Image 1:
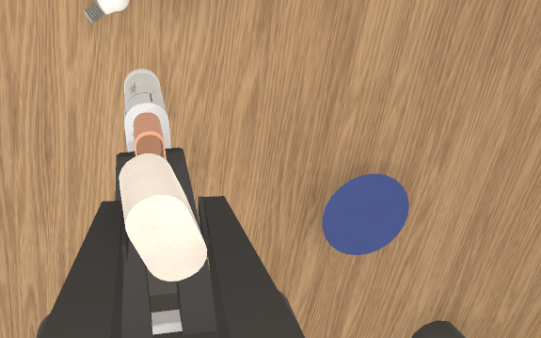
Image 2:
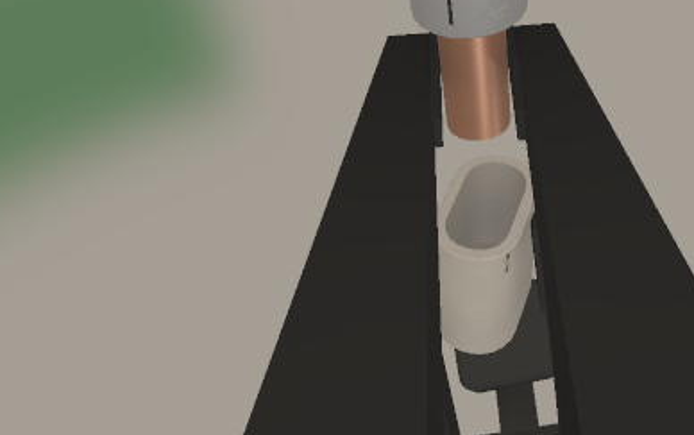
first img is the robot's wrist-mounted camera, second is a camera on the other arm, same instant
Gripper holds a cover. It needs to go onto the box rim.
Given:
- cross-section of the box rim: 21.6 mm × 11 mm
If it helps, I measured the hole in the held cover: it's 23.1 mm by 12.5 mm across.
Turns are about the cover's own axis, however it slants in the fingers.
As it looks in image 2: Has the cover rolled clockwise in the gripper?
yes
